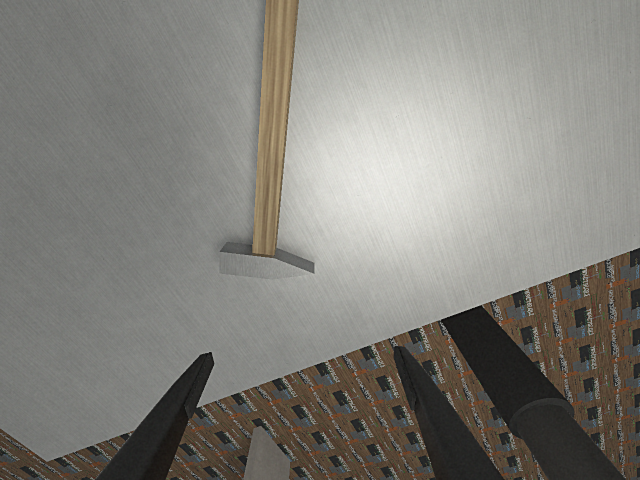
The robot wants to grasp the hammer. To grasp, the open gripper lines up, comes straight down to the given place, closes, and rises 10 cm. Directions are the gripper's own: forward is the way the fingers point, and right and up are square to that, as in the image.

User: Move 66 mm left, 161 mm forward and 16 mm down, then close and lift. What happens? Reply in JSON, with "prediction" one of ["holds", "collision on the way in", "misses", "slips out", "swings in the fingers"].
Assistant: {"prediction": "holds"}
